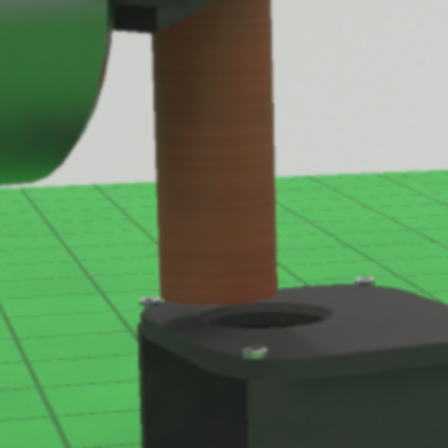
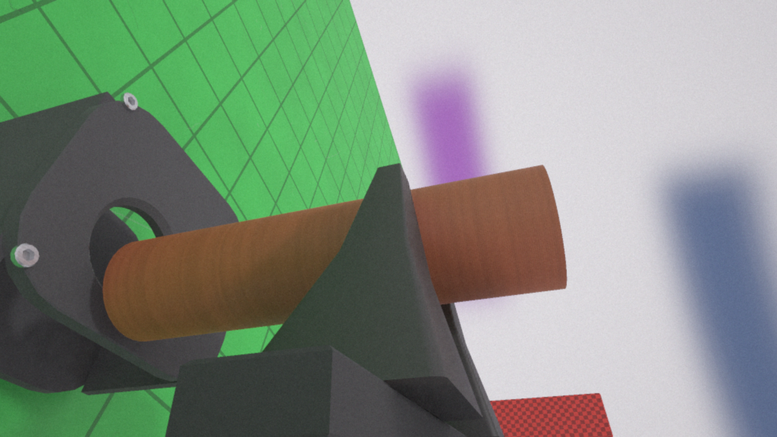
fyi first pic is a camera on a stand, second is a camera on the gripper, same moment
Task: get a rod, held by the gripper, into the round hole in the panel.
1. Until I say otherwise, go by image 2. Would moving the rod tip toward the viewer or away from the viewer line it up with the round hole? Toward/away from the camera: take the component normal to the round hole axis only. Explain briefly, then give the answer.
Image 2: leading end at (145, 290), round hole at (138, 252)
Image 1: leading end at (219, 294), round hole at (265, 314)
Let g be the gap along the axis, d the offset away from image 2's camera, and s the offset downward in image 2
s ≈ 9.9 mm
In image 2 it looks 0.0 mm out along the axis: 0.73 g + 0.68 d - 0.03 s = 0.0
In image 1 it looks 4.5 mm out along the axis: 0.98 g - 0.09 d - 0.17 s = 4.5
Solving: g = 5.8 mm, d = -5.8 mm
Answer: Away
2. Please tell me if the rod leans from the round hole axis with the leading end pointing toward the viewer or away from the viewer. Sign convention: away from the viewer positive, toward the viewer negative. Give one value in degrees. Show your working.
If it were straight, the rod would be seen about 47° from end-on
It's seen about 47° from end-on
Its tail end leans 47 - 47 = 0°
Answer: 0
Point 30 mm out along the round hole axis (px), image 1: (262, 175)
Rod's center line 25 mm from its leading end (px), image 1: (215, 176)
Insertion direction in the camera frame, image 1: [0.00, 0.98, 0.17]
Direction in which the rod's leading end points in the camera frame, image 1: [0.00, 0.98, 0.17]
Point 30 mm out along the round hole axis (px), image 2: (239, 233)
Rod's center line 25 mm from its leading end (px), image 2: (234, 276)
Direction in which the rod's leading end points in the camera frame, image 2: [-0.96, 0.17, 0.23]
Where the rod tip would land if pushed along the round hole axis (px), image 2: (126, 293)
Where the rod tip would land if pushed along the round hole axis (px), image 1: (219, 321)
